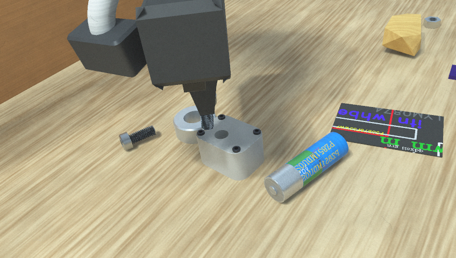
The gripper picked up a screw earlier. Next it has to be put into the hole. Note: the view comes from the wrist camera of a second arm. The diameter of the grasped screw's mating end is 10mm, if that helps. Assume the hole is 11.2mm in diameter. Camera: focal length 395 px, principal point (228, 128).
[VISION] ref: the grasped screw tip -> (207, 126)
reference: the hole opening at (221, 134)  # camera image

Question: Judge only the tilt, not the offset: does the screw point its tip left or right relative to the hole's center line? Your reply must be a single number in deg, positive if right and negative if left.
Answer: -5.3

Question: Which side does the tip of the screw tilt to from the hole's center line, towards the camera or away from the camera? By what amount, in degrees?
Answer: away, 4.0°

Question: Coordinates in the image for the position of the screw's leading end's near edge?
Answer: (208, 130)

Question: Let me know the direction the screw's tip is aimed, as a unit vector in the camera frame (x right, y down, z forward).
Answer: [0.01, 0.76, 0.65]

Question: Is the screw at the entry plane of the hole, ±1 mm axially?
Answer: no

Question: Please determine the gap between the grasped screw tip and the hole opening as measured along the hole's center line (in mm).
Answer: 9 mm

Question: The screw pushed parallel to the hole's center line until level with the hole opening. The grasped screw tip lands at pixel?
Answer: (209, 135)
